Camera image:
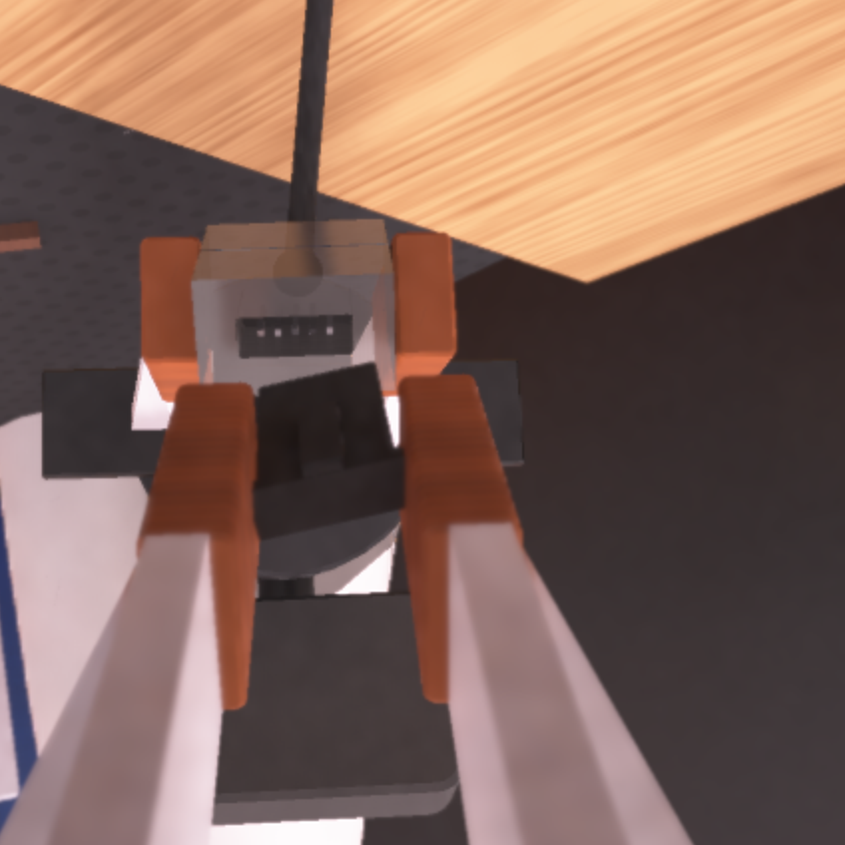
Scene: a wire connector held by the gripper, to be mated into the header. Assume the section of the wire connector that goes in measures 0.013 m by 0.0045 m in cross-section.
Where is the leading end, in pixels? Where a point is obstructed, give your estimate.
(320, 392)
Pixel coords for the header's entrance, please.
(295, 336)
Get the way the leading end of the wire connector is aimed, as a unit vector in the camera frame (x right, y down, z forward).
[-0.04, -0.35, 0.94]
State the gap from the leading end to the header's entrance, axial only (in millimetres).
9 mm
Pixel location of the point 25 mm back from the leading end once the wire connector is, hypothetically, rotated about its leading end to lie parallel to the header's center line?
(321, 500)
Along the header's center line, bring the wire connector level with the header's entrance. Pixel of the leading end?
(320, 361)
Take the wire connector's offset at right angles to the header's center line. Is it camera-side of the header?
No.
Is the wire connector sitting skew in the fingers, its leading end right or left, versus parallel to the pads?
left
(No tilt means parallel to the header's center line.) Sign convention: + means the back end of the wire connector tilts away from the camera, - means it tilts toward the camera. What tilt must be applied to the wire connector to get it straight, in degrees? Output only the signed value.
+2
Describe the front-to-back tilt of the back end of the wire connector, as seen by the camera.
Leaning toward the camera
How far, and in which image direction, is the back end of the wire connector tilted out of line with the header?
2° to the right
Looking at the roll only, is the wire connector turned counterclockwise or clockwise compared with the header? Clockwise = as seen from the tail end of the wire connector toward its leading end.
counterclockwise
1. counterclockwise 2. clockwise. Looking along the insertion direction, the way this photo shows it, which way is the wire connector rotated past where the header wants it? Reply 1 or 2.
1
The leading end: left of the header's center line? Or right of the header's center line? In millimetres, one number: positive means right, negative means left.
3
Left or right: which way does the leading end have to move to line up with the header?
left
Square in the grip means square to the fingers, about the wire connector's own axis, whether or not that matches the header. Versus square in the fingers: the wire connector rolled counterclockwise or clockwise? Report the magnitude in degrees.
counterclockwise, 11 degrees
